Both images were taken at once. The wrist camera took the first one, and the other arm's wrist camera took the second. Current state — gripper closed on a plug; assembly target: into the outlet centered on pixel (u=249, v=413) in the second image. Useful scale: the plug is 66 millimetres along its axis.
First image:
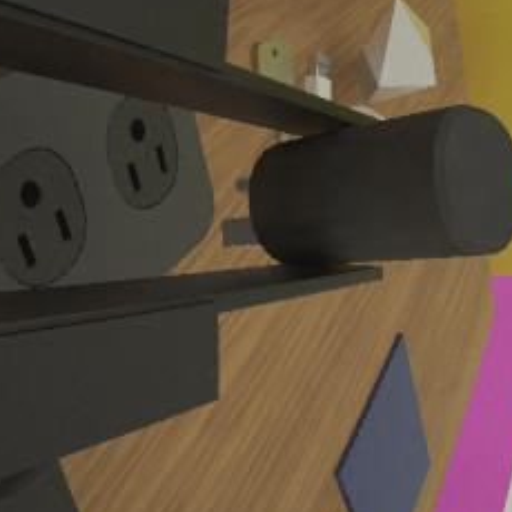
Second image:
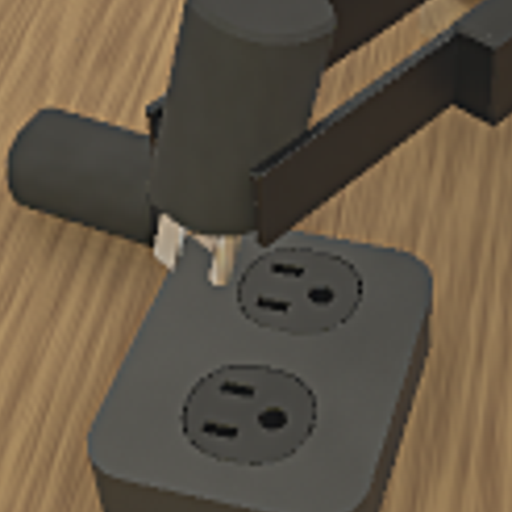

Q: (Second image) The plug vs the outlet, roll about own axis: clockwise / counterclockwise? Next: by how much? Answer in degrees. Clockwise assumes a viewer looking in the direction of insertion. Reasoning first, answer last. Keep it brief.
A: Across its tip, its midline runs from (175, 246) to (226, 286)
Matched to the outlet, that would run from (166, 253) to (235, 279)
So it's rolled about 27° clockwise
Answer: Clockwise, 27°

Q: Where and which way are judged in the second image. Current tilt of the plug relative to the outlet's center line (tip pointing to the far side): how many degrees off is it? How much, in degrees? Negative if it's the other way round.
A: -6

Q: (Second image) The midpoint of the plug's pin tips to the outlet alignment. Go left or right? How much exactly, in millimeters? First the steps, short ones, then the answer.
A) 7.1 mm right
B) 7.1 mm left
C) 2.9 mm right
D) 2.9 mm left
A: Tip at (200, 266), outlet at (249, 413)
Gap along the axis ≈ 35.2 mm
Pushed straight in, it lands at (214, 369)
Its miss has a component of 29.6 px left
Scale that way ≈ 4.19 px/mm
Offset = 29.6 / 4.19 = 7.1 mm
Answer: A

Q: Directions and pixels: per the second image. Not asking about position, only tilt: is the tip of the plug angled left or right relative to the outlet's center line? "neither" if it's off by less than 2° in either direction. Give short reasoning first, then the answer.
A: Tip at (200, 266)
50 mm back along its center line: (247, 70)
If it were straight, that would be at (177, 84)
The difference has a component of 72.3 px right
At about 5.05 px/mm, that's 72.3 / 5.05 = 14.3 mm
Its tail end leans asin(14.3 / 50) = 17° that way, so its tip points left
Answer: Left

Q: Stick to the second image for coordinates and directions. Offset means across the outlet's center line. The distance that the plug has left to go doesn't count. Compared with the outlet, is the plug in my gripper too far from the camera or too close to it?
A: It's too far from the camera.

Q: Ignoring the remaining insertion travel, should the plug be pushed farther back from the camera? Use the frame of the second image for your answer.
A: No.
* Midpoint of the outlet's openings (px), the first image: (144, 150)
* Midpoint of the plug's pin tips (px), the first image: (243, 211)
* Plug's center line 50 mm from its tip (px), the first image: (416, 188)
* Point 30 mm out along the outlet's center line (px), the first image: (236, 147)
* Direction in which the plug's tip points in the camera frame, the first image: [-0.78, 0.09, 0.61]
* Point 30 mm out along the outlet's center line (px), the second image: (240, 326)
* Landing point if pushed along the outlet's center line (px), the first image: (132, 209)
